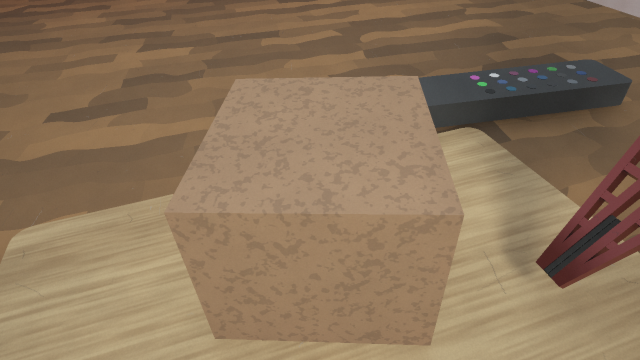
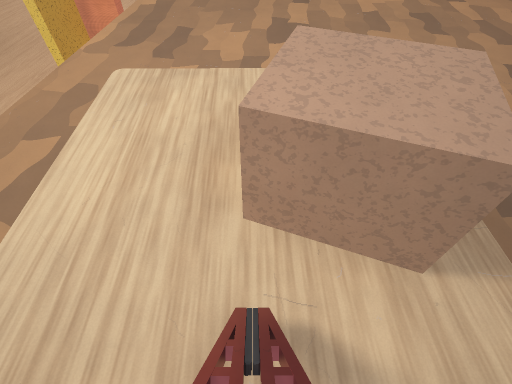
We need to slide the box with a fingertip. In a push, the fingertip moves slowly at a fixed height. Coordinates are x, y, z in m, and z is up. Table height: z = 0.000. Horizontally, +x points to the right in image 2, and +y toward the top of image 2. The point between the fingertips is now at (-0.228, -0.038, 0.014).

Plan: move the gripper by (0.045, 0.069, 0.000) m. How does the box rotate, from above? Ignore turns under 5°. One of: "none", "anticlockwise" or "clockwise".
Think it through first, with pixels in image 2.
The push goes from (252, 312) to (335, 183).
In image 2, it goes mostly up.
The center of mass is at (355, 141). Projected to the push's height, it's at (345, 169).
The push's line passes through the center of mass.
Pushing up, through the center of mass, slides it with almost no turn.
Answer: none

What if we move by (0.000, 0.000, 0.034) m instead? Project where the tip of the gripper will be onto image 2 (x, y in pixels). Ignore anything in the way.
(252, 275)
